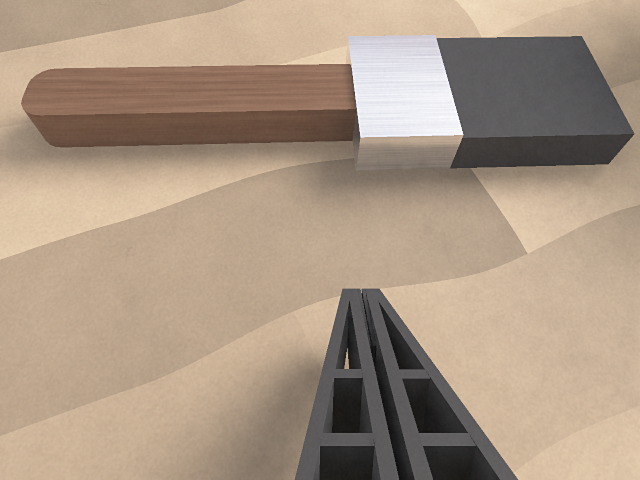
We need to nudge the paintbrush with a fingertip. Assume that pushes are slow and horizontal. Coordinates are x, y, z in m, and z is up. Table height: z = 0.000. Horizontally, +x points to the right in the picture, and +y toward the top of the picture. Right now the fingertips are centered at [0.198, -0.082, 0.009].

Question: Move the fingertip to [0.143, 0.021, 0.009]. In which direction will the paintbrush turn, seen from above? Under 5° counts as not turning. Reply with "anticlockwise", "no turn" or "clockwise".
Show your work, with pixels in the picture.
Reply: The push goes from [359, 310] to [173, 8].
In the picture, it goes mostly up.
The center of mass is at [365, 101]. Projected to the push's height, it's at [366, 94].
The push's line passes left of the center of mass.
Pushing up, left of the center of mass, turns it clockwise.
Answer: clockwise
